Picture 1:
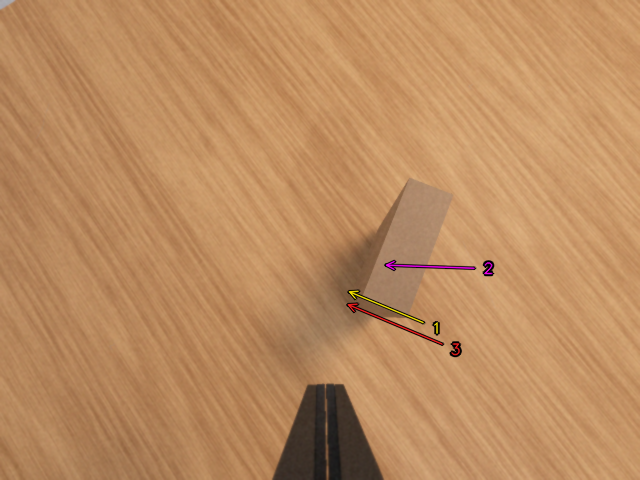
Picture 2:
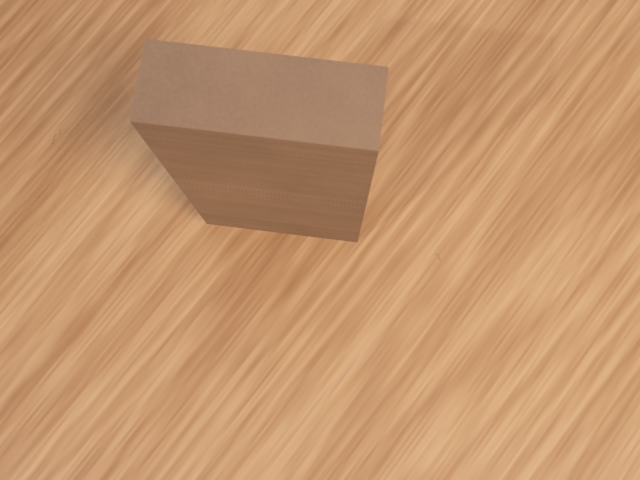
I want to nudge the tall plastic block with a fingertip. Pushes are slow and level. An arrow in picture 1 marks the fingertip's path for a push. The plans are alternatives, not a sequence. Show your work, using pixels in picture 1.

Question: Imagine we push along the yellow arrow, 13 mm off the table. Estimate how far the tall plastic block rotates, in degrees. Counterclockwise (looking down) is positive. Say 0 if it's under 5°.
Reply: Center of mass: (389, 261)
Path: (423, 322) to (349, 291)
Looking along the push, its line passes 22 mm left of the center of mass.
Pushing on the left turns it clockwise.
Answer: -44

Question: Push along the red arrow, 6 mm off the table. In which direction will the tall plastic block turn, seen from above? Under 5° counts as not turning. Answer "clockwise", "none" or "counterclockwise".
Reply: Center of mass: (389, 261)
Path: (442, 344) to (348, 304)
Looking along the push, its line passes 30 mm left of the center of mass.
Pushing on the left turns it clockwise.
Answer: clockwise
